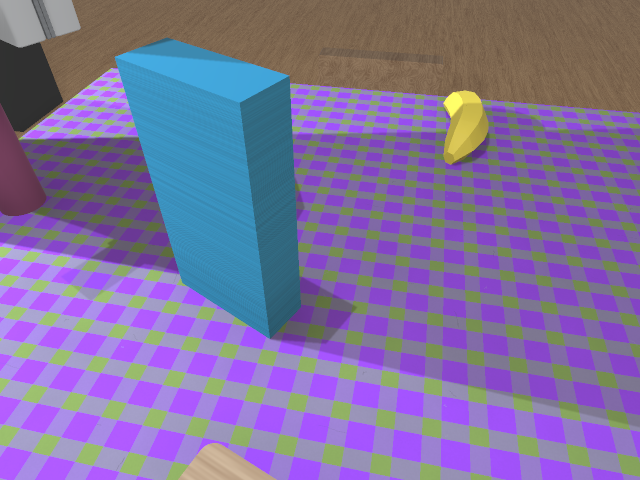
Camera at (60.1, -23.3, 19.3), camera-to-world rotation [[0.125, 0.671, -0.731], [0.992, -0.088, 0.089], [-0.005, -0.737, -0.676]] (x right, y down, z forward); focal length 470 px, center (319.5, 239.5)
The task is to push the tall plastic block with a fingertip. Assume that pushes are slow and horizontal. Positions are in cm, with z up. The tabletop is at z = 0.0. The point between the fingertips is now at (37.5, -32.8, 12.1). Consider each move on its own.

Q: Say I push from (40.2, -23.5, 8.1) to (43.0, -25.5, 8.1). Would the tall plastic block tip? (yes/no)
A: yes

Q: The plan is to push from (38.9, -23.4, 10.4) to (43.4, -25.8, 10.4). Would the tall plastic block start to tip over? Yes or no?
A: Yes
